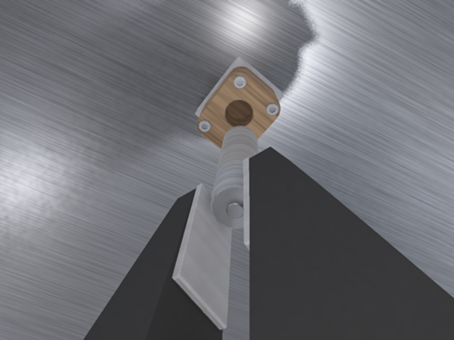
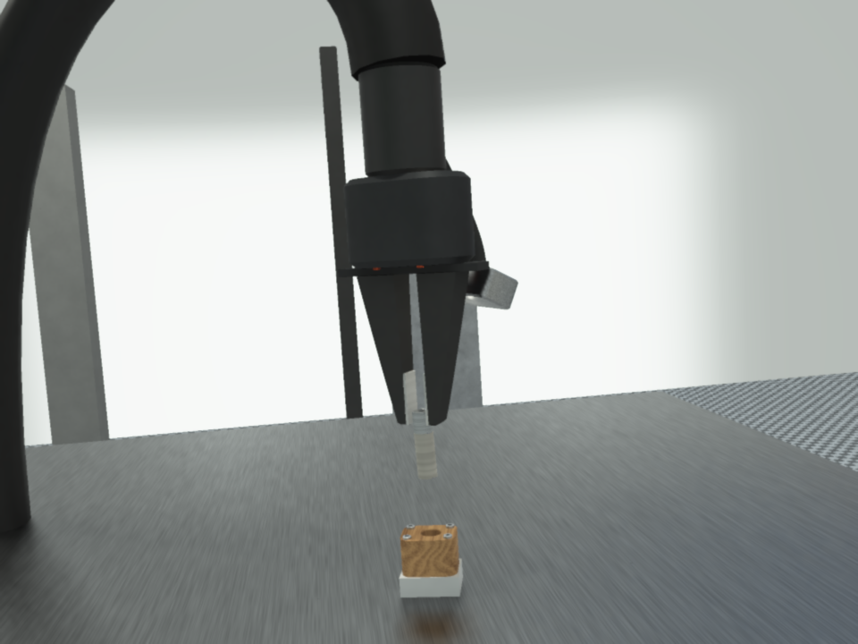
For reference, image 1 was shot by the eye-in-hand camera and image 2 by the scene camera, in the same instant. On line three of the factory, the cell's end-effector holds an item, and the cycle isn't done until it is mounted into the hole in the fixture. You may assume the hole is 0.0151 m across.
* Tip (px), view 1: [240, 142]
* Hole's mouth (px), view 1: [239, 114]
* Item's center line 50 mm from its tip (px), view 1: [235, 208]
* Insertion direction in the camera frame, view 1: [0.04, -0.43, 0.90]
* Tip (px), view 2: [427, 476]
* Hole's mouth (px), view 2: [431, 532]
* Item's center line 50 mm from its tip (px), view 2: [421, 410]
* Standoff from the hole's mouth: 0.043 m
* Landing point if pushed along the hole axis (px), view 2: [431, 532]
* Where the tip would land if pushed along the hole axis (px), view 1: [240, 114]
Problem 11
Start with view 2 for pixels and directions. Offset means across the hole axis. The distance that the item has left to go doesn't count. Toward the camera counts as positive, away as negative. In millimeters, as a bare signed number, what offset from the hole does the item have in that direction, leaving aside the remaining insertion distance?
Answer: 1
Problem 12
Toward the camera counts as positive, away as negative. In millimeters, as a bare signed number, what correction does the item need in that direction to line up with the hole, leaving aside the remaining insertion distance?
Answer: -1
